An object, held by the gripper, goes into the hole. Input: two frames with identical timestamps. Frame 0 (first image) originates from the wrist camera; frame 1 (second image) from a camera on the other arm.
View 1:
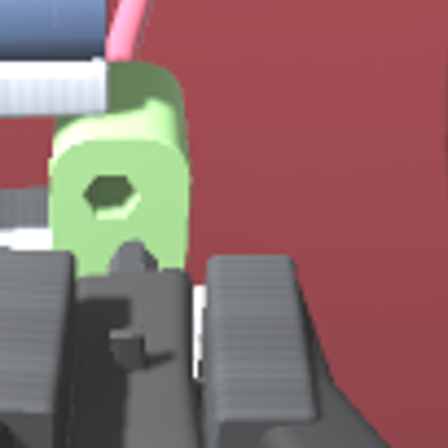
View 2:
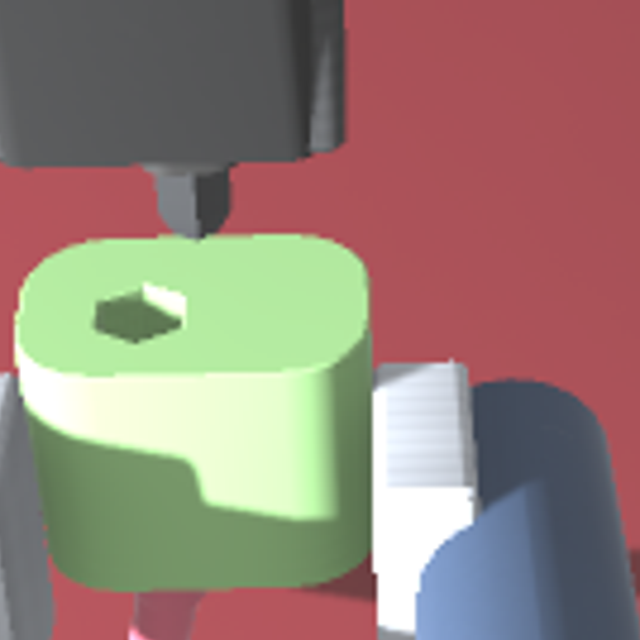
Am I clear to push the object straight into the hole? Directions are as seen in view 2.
Not yet. Roll the object 7 deg clockwise, as seen from its back end. Move the object 4.2 mm to the left and 2.0 mm toward the viewer. Then guide it straight in.
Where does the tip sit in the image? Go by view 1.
[132, 250]
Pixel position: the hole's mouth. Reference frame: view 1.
[111, 196]
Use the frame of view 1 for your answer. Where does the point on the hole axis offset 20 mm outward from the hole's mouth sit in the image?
[109, 310]
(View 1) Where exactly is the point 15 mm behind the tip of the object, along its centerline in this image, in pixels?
[134, 339]
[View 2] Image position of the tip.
[196, 226]
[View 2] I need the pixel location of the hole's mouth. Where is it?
[140, 312]
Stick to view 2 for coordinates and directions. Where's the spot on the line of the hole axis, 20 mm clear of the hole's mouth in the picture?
[108, 38]
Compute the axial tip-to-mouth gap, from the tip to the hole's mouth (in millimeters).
4.9
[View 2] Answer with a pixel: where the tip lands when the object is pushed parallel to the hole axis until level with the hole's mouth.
[202, 289]
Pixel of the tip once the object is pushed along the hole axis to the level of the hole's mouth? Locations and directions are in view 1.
[132, 224]
